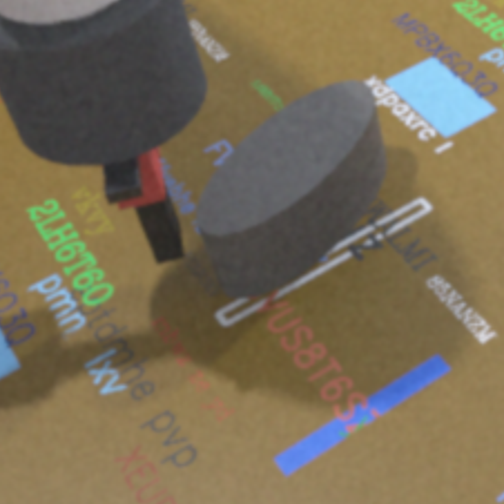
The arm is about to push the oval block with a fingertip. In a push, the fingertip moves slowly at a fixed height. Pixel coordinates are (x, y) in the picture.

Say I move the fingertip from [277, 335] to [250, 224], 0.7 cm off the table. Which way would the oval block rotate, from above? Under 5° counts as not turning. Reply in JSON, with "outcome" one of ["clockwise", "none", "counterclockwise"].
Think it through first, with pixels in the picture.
In the picture, it goes mostly up.
The center of mass is at [298, 185]. Projected to the push's height, it's at [303, 205].
The push's line passes left of the center of mass.
Pushing up, left of the center of mass, turns it clockwise.
Answer: {"outcome": "clockwise"}
